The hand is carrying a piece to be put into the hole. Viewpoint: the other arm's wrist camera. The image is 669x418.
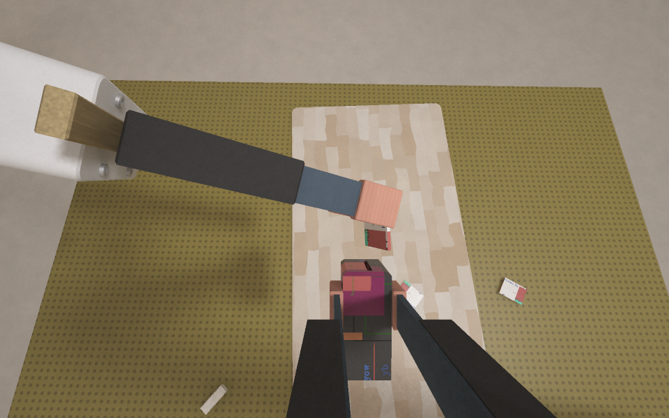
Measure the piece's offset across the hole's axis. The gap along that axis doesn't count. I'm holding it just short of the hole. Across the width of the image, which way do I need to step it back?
To the left.

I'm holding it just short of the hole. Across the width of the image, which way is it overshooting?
To the right.

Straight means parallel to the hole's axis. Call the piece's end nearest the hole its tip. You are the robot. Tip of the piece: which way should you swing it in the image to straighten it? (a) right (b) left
b

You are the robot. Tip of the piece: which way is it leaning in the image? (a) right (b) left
a
